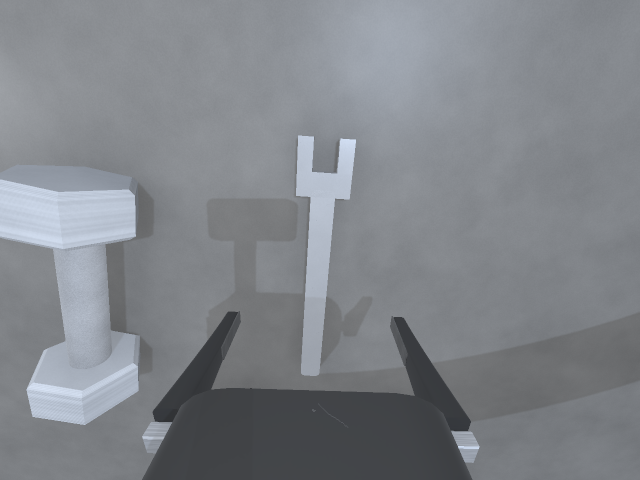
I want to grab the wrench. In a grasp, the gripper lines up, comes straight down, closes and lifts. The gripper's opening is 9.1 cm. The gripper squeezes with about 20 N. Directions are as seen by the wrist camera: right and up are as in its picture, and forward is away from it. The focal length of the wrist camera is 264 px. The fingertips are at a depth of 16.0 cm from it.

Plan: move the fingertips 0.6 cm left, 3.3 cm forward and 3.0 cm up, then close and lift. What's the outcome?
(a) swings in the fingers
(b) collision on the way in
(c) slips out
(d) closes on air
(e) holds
e
